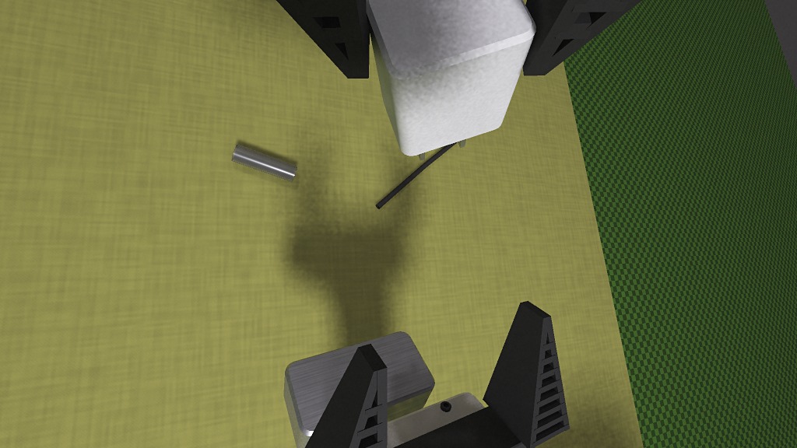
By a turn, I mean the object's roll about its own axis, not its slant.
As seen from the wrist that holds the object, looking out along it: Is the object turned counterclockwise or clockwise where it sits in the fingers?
Counterclockwise

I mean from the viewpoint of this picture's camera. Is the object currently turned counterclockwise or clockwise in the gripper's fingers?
Counterclockwise
